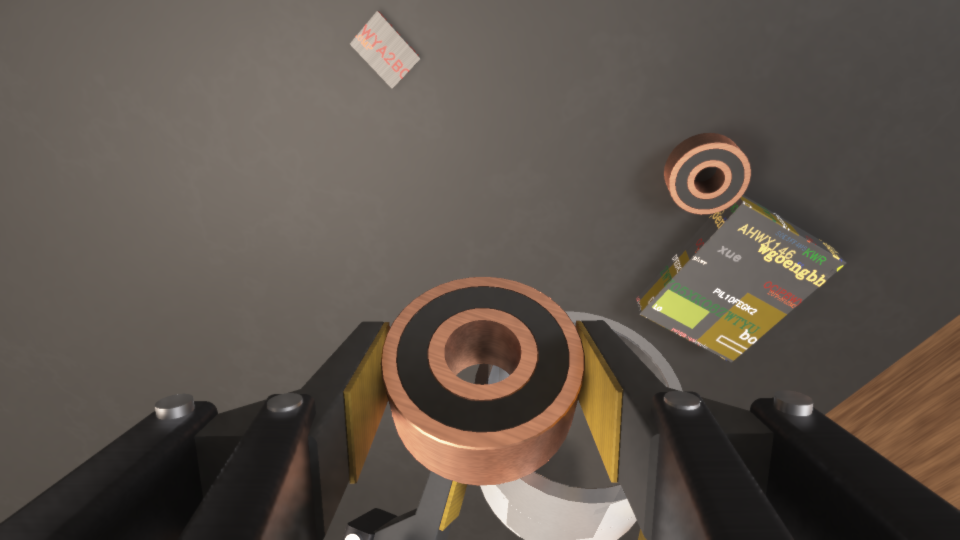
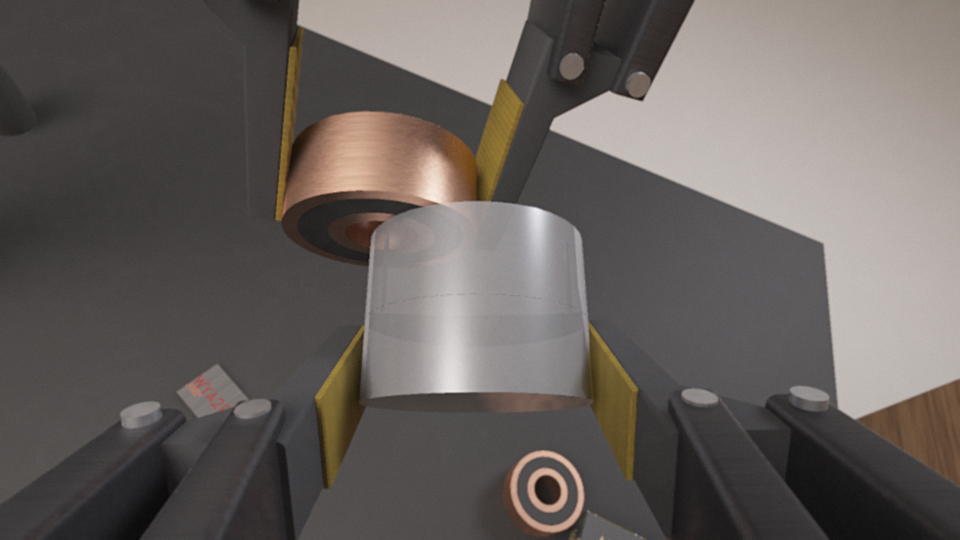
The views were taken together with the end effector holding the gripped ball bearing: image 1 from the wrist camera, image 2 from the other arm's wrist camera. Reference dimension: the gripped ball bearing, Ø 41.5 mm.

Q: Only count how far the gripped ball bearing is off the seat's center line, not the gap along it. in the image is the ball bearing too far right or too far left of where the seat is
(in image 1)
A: too far left
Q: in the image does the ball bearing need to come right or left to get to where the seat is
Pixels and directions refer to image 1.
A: right
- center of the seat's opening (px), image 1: (578, 393)
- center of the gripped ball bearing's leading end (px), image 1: (483, 393)
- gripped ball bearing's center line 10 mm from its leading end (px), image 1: (482, 369)
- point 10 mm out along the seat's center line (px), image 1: (584, 370)
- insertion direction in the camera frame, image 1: [0.01, 0.68, 0.73]
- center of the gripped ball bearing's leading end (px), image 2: (382, 236)
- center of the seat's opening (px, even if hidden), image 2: (476, 249)
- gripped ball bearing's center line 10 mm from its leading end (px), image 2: (385, 195)
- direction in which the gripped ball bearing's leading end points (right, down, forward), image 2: [0.00, 0.94, -0.34]
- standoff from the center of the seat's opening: 0.2 mm
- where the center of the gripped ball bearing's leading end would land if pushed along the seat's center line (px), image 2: (382, 236)
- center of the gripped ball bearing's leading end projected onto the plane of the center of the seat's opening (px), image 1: (483, 393)
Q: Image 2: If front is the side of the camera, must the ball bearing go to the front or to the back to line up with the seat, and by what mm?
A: To the back, 5.3 mm.
